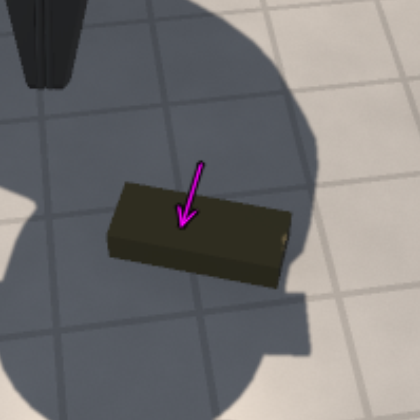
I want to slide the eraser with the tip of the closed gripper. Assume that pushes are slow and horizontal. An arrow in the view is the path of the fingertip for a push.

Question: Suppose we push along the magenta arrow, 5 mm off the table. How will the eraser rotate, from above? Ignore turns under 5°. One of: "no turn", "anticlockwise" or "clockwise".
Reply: anticlockwise
